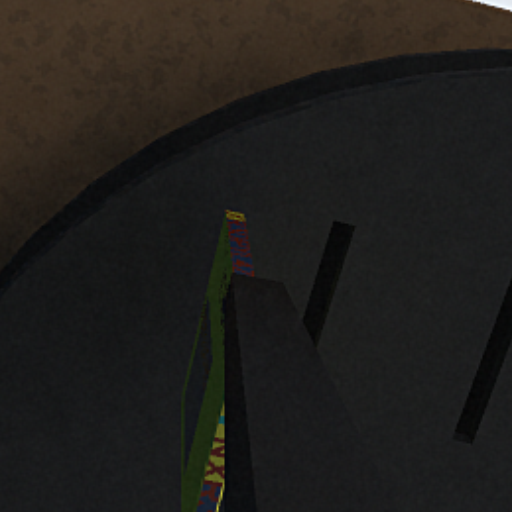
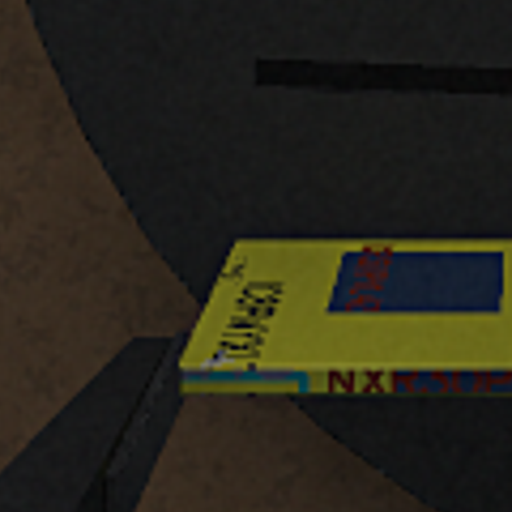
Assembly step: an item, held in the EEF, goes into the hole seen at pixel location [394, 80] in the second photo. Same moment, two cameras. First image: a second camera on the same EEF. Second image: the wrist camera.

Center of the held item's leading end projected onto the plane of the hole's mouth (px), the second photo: (384, 234)
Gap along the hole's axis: 5.8 mm
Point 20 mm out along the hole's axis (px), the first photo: (338, 393)

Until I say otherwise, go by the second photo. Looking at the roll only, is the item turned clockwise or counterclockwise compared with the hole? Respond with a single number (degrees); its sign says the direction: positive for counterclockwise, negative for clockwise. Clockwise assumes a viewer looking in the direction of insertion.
2

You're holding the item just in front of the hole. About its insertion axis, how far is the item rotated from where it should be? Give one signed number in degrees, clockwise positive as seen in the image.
-2°

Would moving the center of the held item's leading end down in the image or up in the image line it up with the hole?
Up
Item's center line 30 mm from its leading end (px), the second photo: (351, 371)
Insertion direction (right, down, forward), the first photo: [0.00, -0.29, 0.96]
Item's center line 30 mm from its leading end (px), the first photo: (220, 441)
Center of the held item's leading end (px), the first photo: (211, 306)
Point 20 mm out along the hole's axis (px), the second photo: (378, 132)

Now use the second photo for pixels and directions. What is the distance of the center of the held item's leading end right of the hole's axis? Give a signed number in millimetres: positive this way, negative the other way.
-0.9
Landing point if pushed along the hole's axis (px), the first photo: (210, 287)
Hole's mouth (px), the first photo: (315, 314)

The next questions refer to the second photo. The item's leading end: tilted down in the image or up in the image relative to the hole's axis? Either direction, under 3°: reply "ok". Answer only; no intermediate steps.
ok

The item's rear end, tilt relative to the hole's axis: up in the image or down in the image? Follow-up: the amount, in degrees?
0°
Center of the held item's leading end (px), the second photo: (379, 253)
